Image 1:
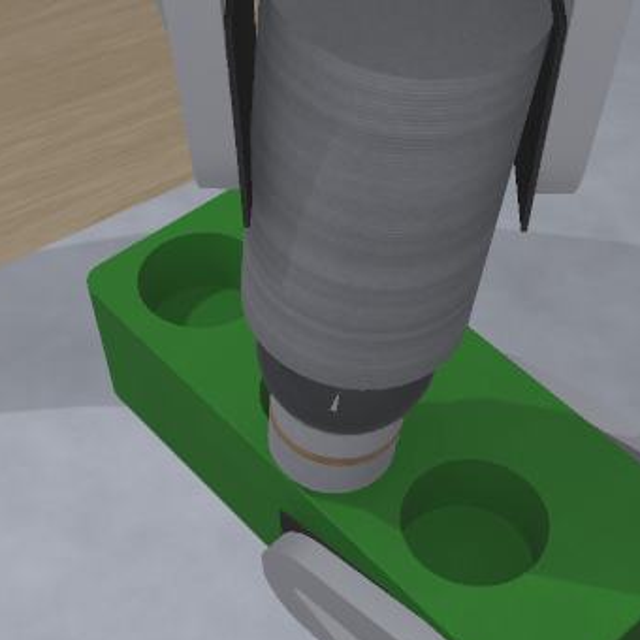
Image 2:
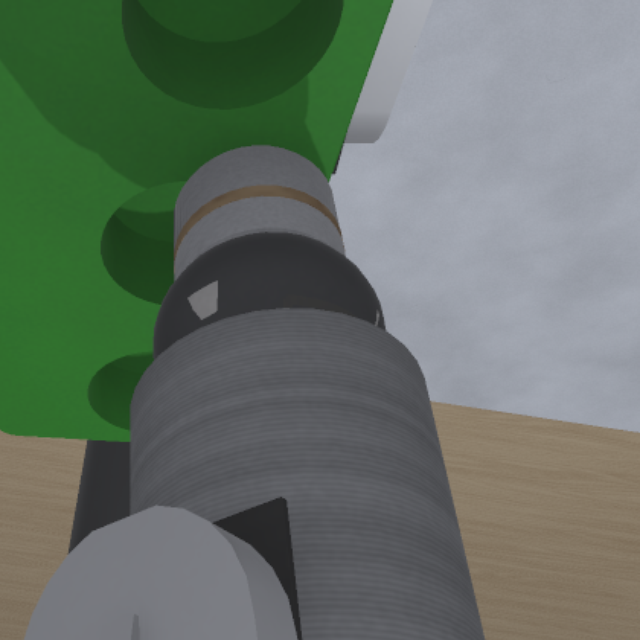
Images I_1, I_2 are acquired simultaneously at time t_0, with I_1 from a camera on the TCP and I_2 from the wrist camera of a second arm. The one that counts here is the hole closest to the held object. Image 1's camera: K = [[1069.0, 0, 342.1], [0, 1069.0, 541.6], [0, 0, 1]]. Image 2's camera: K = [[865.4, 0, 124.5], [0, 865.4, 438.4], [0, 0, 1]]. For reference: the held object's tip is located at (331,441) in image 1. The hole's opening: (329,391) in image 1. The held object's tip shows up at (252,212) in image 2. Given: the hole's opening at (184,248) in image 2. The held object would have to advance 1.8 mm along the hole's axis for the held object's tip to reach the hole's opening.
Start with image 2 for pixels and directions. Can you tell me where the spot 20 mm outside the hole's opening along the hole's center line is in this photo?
(189,361)
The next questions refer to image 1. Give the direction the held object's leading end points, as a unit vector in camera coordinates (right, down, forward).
[-0.10, 0.47, 0.88]
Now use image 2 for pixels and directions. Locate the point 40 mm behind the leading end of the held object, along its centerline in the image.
(279,454)
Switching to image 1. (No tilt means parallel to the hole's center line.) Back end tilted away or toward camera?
toward
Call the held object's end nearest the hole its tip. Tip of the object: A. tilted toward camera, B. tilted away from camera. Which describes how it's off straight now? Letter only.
B
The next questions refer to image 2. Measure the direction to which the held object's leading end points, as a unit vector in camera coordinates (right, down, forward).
[0.02, -0.78, 0.63]
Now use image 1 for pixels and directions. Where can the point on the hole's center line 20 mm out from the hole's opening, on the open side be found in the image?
(331,308)
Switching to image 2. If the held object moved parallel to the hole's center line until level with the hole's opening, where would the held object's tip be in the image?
(251,203)
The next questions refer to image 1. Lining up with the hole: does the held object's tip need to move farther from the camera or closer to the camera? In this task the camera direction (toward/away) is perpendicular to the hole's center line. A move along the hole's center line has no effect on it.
farther
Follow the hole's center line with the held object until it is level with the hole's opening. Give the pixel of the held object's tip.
(331,447)
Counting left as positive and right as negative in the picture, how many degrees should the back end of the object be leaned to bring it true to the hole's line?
5°
